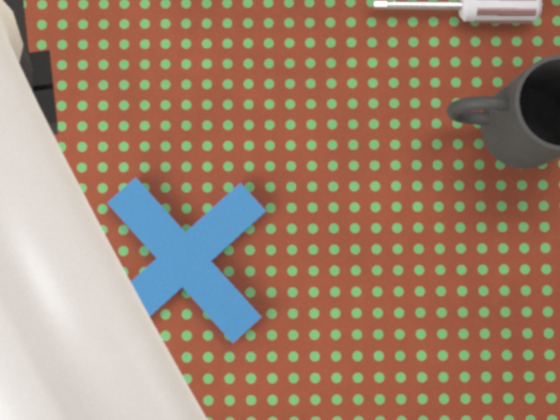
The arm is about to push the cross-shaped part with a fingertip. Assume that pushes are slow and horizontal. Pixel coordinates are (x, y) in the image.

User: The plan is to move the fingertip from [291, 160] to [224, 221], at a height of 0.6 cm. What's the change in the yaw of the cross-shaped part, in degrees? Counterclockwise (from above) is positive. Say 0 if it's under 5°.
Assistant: 0
